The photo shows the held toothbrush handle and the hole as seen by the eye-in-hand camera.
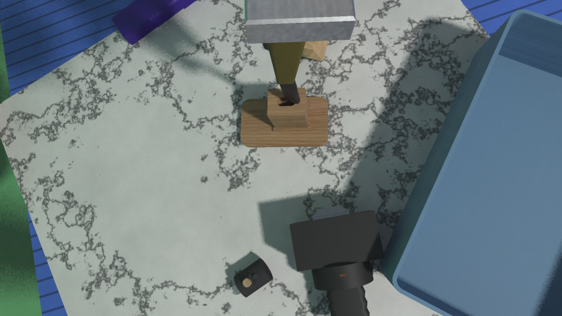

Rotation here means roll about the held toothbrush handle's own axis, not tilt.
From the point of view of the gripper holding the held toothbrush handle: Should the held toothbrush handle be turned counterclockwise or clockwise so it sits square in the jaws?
Counterclockwise
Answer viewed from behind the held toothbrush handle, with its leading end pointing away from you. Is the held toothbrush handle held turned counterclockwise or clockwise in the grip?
Clockwise
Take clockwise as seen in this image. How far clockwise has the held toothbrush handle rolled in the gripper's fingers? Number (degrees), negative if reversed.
32
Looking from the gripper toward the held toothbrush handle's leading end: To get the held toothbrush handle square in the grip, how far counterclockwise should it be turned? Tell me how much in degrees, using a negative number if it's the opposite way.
32
